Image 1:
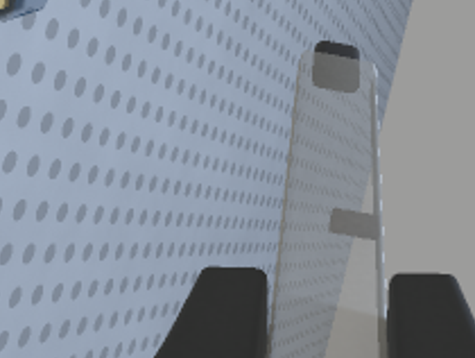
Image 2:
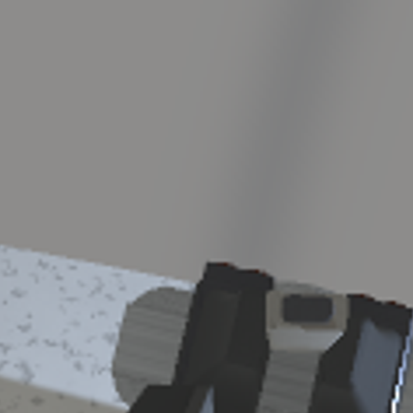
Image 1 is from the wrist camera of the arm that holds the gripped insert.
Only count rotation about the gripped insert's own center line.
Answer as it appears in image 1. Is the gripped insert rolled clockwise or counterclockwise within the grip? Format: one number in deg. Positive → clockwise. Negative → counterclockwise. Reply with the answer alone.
10

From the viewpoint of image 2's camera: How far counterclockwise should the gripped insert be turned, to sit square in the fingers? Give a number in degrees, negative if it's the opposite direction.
-10

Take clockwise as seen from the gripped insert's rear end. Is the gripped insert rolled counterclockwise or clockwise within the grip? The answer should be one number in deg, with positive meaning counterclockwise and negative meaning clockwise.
-10

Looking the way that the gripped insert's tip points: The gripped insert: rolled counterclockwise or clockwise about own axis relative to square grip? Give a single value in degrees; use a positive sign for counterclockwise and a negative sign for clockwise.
-10
